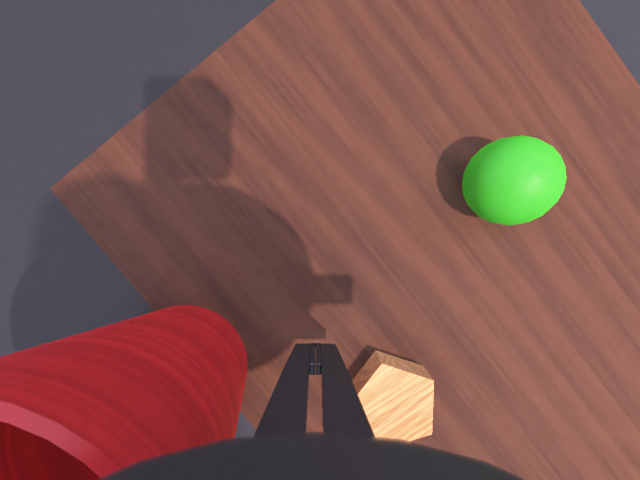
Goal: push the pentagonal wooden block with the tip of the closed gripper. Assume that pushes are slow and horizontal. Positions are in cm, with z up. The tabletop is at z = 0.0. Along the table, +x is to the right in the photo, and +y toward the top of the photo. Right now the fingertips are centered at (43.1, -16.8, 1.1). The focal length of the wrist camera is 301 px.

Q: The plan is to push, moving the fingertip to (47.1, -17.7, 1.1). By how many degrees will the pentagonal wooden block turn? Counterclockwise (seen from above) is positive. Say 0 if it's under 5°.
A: -36
